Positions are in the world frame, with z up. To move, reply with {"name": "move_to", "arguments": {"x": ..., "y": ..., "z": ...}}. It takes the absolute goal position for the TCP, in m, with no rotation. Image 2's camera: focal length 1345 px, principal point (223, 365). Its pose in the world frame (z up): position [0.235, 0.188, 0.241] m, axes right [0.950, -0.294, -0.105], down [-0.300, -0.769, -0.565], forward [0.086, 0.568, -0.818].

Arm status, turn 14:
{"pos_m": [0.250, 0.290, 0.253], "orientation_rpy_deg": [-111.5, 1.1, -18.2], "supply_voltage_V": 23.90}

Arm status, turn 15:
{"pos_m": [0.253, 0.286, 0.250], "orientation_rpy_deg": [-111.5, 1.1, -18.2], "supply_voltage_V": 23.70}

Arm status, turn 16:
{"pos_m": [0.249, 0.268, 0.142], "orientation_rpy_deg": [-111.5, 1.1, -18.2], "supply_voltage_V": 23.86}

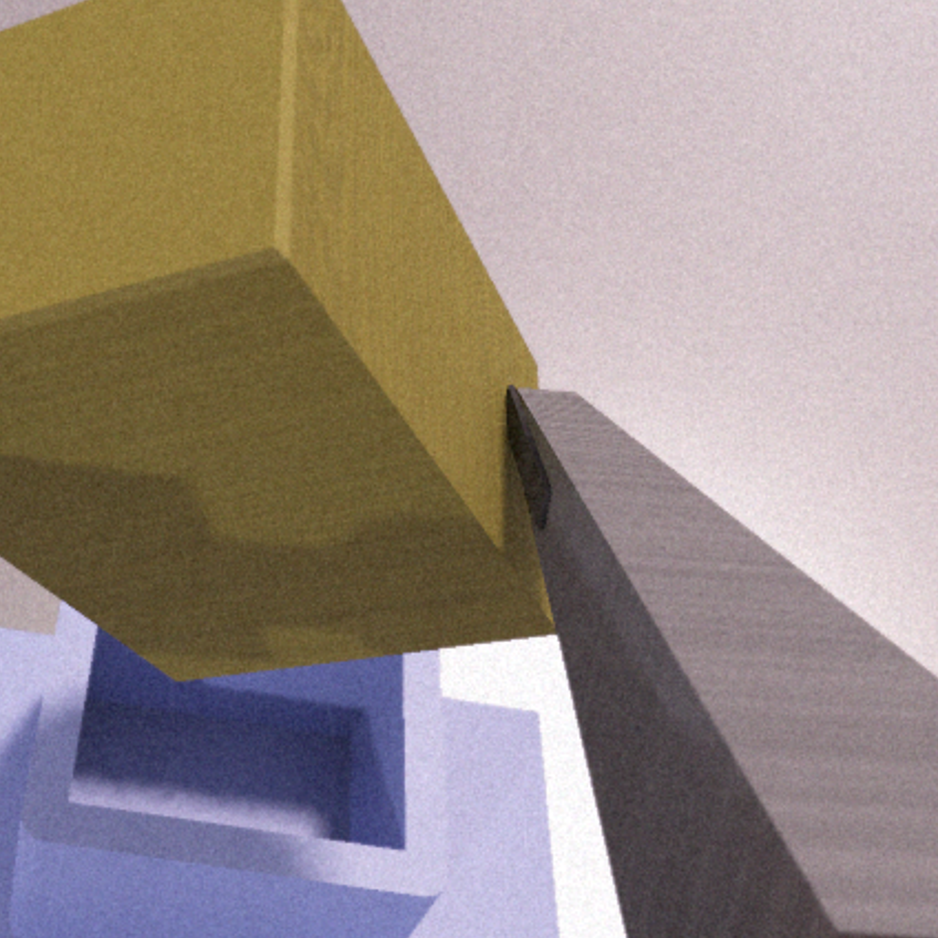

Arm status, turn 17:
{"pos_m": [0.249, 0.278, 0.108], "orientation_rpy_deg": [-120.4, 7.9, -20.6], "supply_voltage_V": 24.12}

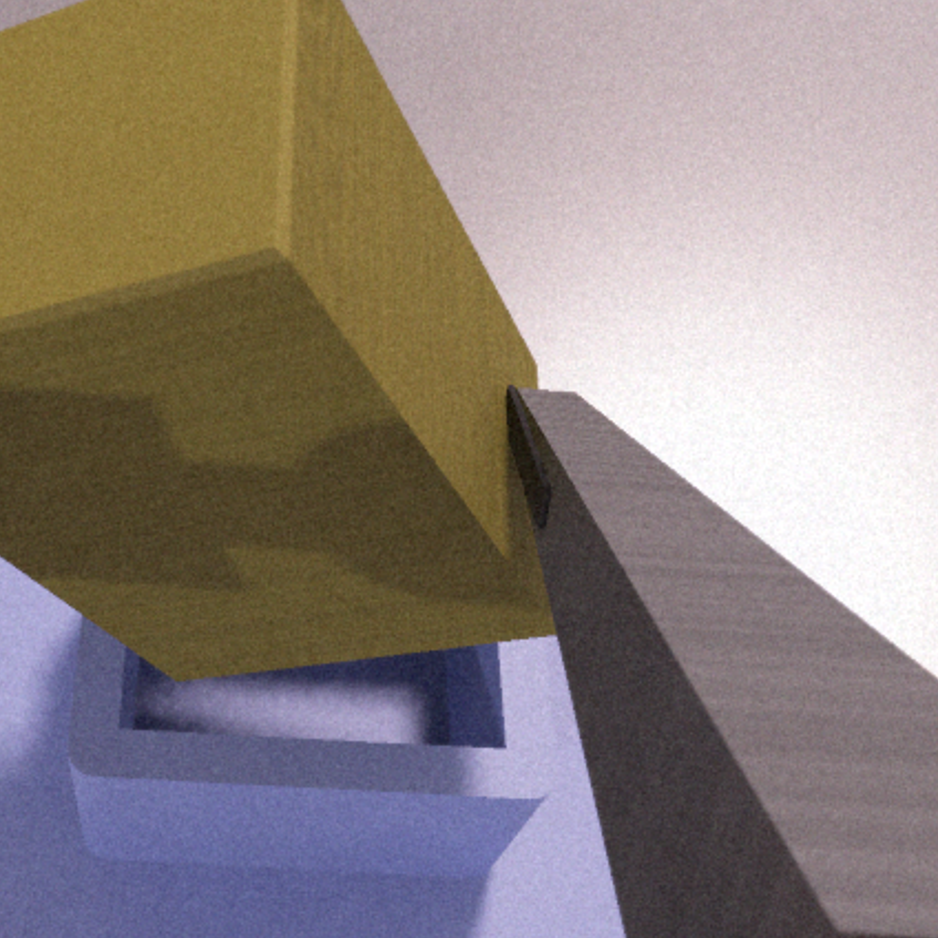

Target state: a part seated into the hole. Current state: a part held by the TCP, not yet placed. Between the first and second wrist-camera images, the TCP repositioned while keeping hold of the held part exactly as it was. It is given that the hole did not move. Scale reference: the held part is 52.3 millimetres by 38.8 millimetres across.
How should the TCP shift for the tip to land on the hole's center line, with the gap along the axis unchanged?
{"name": "move_to", "arguments": {"x": 0.243, "y": 0.276, "z": 0.109}}
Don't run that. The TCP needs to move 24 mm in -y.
{"name": "move_to", "arguments": {"x": 0.249, "y": 0.254, "z": 0.108}}
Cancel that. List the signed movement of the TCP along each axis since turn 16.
[0.000, 0.010, -0.034]
